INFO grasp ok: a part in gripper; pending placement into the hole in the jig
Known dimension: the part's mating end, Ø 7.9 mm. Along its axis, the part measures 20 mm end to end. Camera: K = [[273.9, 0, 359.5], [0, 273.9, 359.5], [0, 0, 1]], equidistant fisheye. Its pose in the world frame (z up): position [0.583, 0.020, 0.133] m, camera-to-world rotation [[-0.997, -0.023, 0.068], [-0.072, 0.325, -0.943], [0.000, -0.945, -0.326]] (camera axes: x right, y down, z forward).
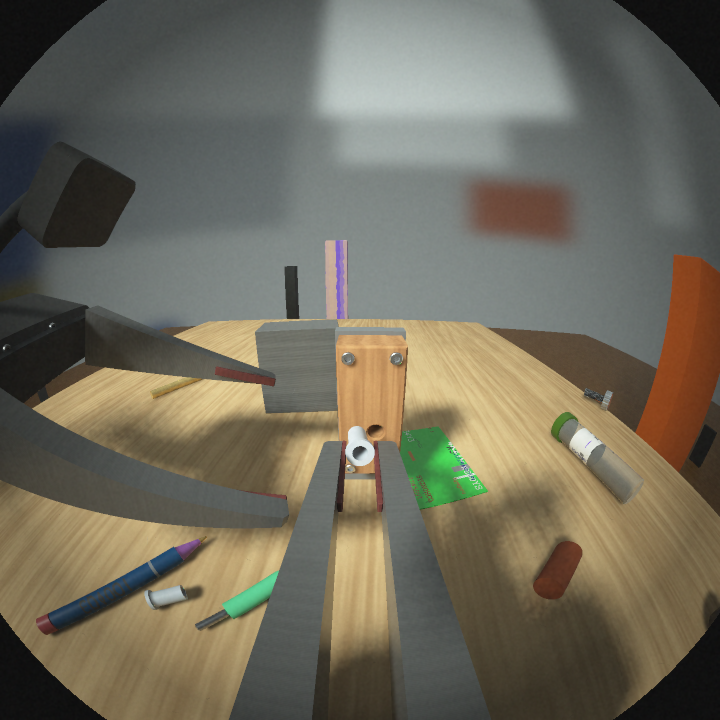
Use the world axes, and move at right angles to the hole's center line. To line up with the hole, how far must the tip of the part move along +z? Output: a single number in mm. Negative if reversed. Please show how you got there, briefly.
Move right ≈ 8.9 mm, along [-1.00, -0.07, 0.05]
Move farther from the camera ≈ 11.3 mm, along [-0.05, 0.00, -1.00]
z: 8.9 × 0.05 + 11.3 × -1.0 = -10.9 mm
Answer: -10.9

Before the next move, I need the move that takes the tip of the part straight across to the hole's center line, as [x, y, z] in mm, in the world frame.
[-9.4, -0.7, -10.9]

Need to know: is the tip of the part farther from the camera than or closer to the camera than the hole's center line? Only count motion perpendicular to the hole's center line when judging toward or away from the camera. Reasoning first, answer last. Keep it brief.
Tip at (356, 434), hole at (375, 432)
Gap along the axis ≈ 17.6 mm
Pushed straight in, it lands at (357, 414)
Its miss has a component of 19.0 px closer to the camera
Scale that way ≈ 1.68 px/mm
Offset = 19.0 / 1.68 = 11.3 mm
Answer: Closer

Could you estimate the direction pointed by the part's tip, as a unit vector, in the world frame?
[0.14, -0.96, -0.24]

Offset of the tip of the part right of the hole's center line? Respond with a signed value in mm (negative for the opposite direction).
-8.9

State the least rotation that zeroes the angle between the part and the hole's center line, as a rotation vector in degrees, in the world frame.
[-14, -1, -4]

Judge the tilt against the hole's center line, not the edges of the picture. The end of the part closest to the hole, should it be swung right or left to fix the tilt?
It should be swung right.

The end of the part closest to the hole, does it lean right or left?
It leans left.

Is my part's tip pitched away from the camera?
Yes.

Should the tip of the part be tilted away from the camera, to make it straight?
No

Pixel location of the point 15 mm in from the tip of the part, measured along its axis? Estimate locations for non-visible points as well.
(359, 448)

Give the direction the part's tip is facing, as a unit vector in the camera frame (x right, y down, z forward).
[-0.07, -0.09, 0.99]

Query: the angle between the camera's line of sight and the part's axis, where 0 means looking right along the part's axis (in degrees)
21°

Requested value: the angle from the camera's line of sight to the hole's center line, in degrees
34°

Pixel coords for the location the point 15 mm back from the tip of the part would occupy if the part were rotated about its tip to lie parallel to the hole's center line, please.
(356, 456)
